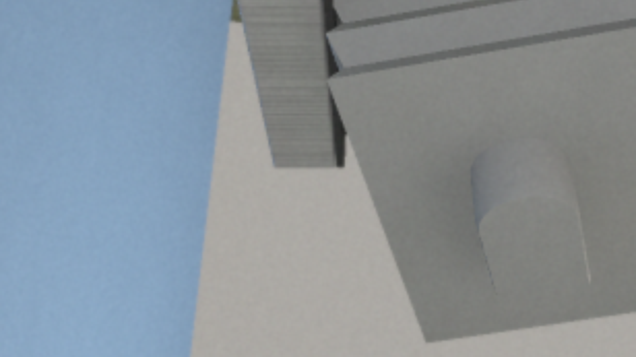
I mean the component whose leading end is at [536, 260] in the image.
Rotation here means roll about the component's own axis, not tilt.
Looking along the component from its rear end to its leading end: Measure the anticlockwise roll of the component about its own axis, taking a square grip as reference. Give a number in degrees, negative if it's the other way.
-11
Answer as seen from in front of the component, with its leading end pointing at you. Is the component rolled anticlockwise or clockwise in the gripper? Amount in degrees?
anticlockwise, 11°
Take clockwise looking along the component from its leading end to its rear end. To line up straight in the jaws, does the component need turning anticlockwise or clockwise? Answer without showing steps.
clockwise
